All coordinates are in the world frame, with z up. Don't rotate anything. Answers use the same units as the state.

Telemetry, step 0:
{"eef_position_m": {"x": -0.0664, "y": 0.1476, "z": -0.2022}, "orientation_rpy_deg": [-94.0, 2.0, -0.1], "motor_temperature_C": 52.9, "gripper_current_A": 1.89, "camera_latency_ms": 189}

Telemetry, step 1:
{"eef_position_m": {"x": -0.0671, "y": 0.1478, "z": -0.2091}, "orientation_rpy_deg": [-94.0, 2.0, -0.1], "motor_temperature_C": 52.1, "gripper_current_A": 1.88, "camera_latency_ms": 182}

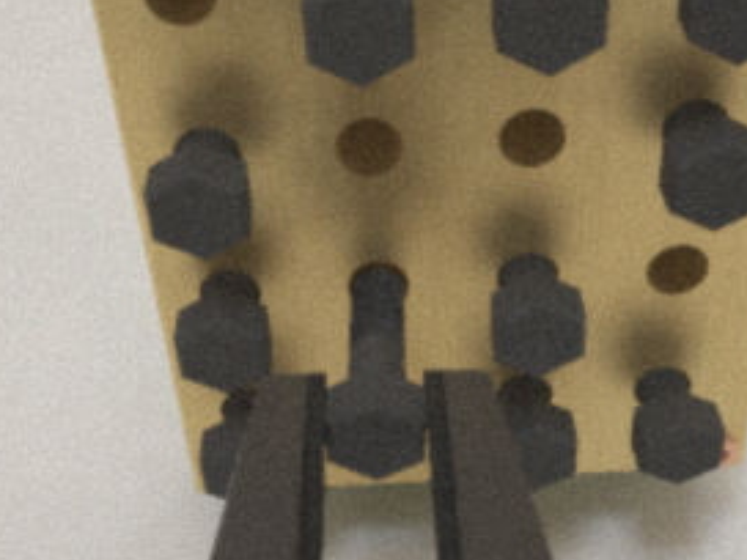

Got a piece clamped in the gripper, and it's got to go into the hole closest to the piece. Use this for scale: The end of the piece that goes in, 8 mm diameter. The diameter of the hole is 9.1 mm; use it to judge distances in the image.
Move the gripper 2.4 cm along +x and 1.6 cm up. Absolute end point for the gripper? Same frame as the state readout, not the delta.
{"x": -0.0431, "y": 0.1478, "z": -0.1931}

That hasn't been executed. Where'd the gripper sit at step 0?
{"x": -0.0664, "y": 0.1476, "z": -0.2022}

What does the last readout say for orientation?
[-94.0, 2.0, -0.1]
